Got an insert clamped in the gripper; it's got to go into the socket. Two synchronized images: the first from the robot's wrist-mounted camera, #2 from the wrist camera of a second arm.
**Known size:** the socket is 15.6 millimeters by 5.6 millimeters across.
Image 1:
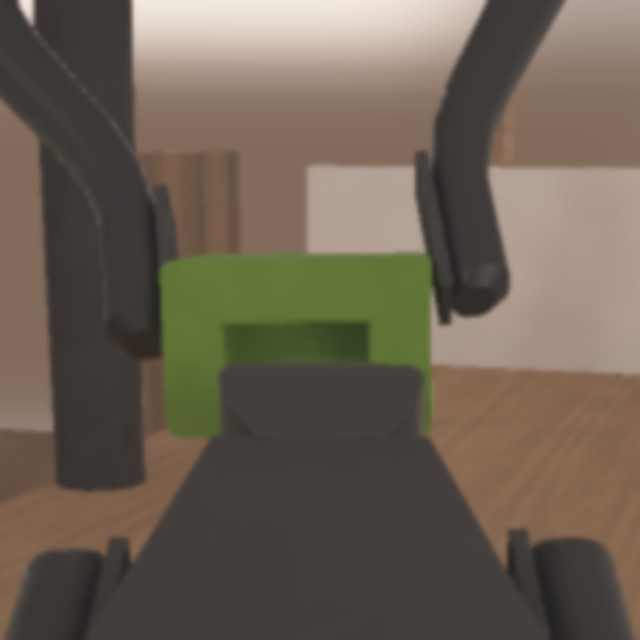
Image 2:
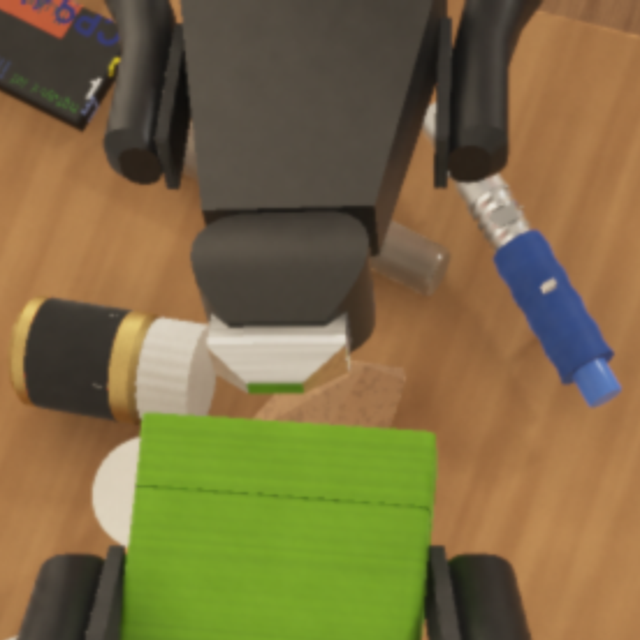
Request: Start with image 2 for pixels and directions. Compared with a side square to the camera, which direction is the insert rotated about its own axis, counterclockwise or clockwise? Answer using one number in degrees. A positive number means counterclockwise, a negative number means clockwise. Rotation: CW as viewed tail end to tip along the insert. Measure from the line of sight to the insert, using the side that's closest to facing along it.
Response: -12
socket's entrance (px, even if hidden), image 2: (297, 443)
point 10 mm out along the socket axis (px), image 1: (288, 358)
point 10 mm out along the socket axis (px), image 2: (306, 351)
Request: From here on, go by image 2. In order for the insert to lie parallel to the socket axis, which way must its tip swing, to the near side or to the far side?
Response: far side
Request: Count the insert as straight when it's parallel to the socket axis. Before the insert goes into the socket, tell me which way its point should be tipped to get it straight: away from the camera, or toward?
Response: Away
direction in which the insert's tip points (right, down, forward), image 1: [-0.01, -0.54, 0.84]
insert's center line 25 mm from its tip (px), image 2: (293, 212)
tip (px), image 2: (275, 388)
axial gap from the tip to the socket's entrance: 6.2 mm
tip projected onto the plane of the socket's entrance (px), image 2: (269, 444)
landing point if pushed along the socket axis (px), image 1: (326, 362)
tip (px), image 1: (322, 368)
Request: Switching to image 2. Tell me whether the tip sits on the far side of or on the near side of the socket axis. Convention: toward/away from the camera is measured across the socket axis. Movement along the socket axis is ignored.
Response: far side
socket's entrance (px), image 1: (296, 349)
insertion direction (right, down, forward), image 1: [0.05, -0.21, 0.98]
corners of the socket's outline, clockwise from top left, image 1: (224, 324), (368, 323), (368, 374), (226, 375)
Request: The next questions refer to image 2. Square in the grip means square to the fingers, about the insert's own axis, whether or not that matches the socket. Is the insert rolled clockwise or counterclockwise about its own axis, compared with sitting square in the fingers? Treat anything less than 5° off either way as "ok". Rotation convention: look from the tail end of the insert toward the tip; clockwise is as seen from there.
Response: ok
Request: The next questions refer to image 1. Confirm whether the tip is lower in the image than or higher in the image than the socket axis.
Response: lower
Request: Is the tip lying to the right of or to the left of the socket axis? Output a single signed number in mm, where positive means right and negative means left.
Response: 3.2
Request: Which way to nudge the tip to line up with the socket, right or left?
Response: left
